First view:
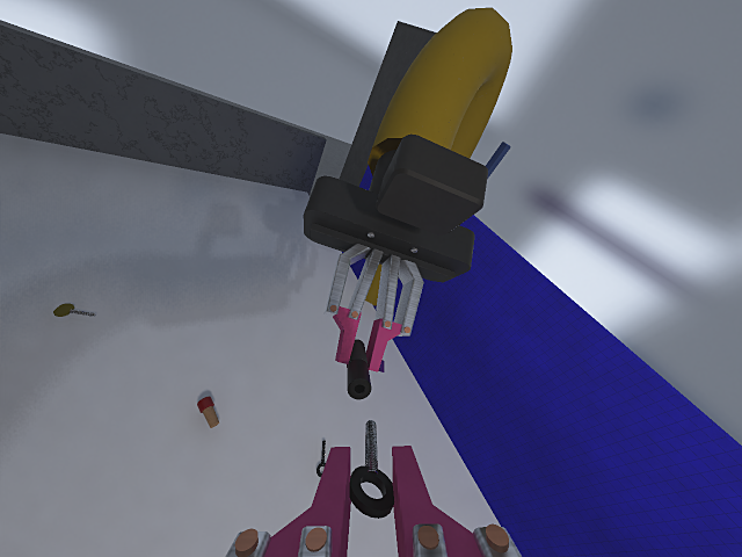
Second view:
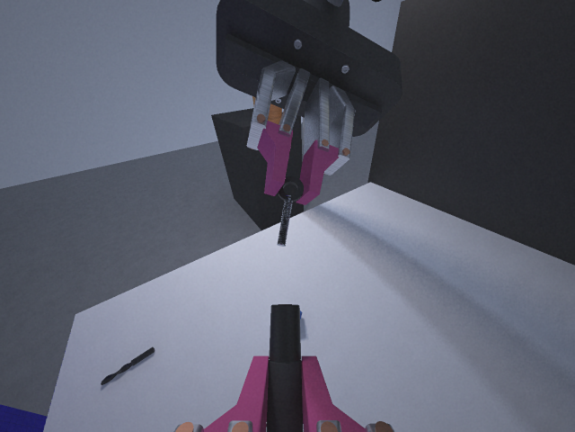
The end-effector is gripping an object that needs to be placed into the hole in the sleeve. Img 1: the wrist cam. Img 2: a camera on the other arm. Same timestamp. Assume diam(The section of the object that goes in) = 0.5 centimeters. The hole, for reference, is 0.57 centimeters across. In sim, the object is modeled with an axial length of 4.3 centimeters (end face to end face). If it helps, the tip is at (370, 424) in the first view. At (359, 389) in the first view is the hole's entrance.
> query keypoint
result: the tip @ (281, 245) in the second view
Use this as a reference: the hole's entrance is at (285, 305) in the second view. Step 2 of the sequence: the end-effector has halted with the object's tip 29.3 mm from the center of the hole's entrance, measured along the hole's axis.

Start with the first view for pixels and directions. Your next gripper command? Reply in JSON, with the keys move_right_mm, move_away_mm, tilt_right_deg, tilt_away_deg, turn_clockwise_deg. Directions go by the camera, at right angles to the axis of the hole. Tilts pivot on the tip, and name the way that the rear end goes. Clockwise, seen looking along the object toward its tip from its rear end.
{"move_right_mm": -3.8, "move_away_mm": 2.6, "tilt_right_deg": 4, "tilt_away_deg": 11, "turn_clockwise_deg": 0}

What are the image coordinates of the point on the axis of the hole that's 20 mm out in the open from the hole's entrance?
(361, 415)

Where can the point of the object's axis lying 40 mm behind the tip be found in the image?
(371, 505)

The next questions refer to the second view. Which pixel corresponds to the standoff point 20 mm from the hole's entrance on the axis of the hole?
(285, 264)

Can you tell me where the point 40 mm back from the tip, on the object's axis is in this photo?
(291, 181)

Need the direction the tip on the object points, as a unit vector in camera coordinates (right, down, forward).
[-0.15, 0.93, -0.33]

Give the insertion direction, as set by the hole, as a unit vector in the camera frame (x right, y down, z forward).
[0.00, 0.89, -0.46]

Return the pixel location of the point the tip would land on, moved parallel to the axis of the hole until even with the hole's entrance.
(280, 304)

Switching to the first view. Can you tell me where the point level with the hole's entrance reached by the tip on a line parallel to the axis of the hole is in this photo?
(365, 384)
